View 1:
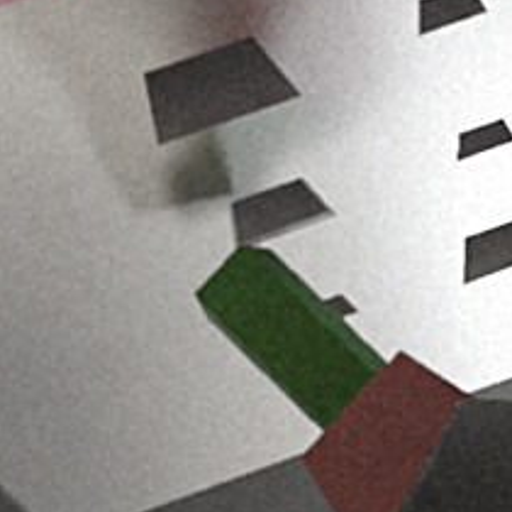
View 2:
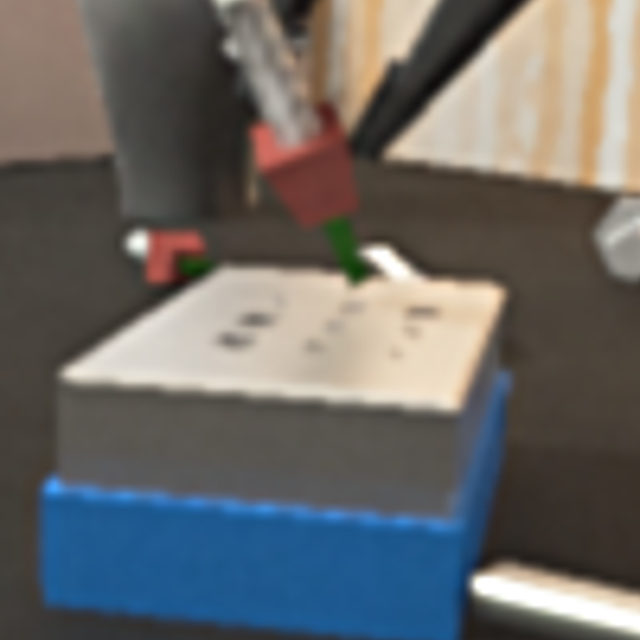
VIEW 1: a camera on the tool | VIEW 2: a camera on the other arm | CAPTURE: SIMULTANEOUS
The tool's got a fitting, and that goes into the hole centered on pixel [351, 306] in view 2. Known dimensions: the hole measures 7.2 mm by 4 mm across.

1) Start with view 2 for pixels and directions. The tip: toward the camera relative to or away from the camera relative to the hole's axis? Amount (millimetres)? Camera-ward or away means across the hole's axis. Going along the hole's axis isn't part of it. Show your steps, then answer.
View 2: tip at x=358, y=276, hole at x=351, y=306
View 1: tip at x=226, y=274, hole at x=275, y=212
Let g be the gap along the axis, d the offset away from view 2's camera, and s the offset to the right in view 2
s ≈ 0.9 mm
In view 2 it looks 5.1 mm out along the axis: 0.98 g + 0.18 d = 5.1
In view 1 it looks -4.6 mm across the axis (right is positive): -0.97 d - 0.25 s = -4.6
Solving: g = 4.4 mm, d = 4.5 mm
=> 4.5 mm away
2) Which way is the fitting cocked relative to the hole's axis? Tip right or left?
right
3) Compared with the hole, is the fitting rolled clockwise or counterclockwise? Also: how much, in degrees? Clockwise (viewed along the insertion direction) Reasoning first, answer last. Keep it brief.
Across its tip, its midline runs from x=347, y=280 to x=369, y=272
Matched to the hole, that would run from x=347, y=278 to x=369, y=273
So it's rolled about 13° counterclockwise
=> 13° counterclockwise
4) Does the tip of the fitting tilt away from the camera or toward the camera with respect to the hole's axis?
away
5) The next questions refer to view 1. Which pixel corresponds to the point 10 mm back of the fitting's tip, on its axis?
x=325, y=371
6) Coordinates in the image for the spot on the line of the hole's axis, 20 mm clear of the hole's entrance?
x=345, y=425
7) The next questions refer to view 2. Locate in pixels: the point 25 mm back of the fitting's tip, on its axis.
x=304, y=147
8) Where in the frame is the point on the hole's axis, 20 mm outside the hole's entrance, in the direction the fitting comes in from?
x=357, y=183
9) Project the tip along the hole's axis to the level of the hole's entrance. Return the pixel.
x=357, y=302
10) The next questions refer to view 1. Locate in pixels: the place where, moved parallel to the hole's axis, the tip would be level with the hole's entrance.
x=214, y=231
